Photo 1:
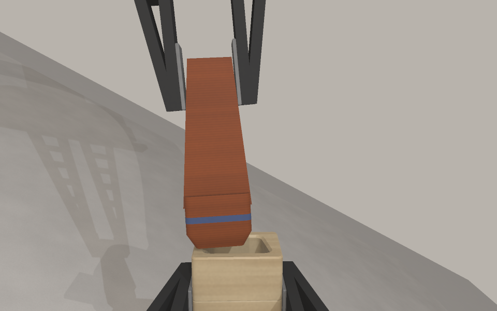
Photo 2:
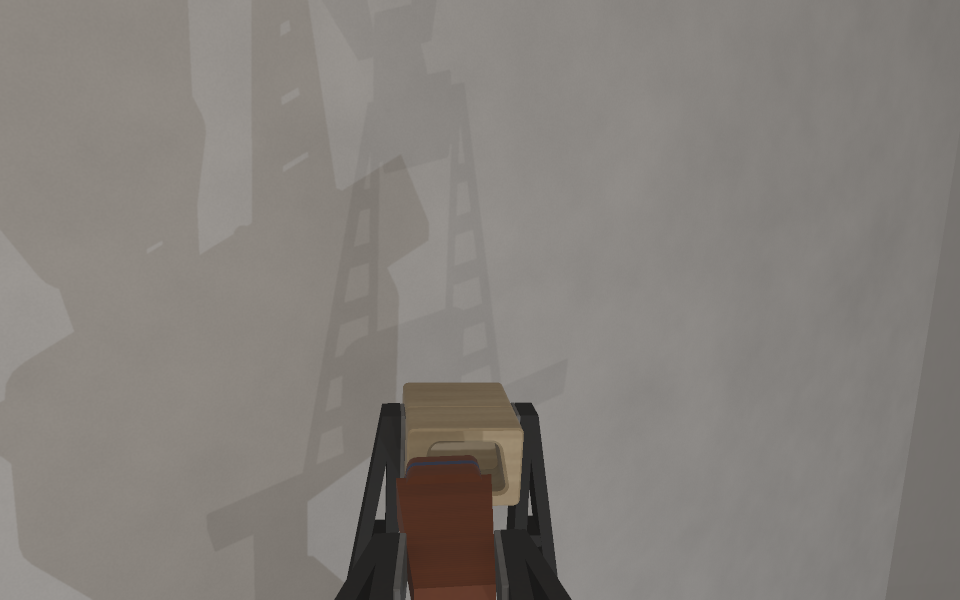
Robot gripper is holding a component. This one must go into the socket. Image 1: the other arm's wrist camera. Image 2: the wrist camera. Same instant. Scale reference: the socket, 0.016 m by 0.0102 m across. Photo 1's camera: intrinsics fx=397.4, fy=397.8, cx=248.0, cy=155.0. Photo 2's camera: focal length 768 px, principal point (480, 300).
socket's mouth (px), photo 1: (237, 243)
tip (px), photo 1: (220, 242)
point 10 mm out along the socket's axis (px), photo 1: (237, 206)
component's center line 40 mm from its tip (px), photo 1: (210, 82)
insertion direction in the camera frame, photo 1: [0.00, 0.98, 0.20]
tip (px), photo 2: (442, 475)
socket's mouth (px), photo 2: (464, 468)
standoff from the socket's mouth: 0.7 mm
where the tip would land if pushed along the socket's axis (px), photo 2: (441, 473)
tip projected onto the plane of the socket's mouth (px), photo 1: (220, 245)
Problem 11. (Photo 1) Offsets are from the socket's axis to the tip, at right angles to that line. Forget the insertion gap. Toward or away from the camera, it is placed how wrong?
Too much toward the camera
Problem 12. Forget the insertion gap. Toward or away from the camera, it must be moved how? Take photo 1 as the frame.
Away from the camera
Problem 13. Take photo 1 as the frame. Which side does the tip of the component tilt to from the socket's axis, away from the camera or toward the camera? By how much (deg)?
toward, 6 degrees
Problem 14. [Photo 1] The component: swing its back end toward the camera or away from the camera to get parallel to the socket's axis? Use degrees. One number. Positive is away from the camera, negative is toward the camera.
-6
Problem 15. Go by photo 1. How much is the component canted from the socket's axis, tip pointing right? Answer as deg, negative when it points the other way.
3
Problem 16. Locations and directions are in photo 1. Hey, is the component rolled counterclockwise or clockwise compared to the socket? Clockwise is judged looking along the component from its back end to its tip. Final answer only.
counterclockwise
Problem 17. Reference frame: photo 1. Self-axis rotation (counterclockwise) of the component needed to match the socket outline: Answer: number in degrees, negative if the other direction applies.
-3
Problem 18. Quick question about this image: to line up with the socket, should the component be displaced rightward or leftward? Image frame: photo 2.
It should be displaced rightward.
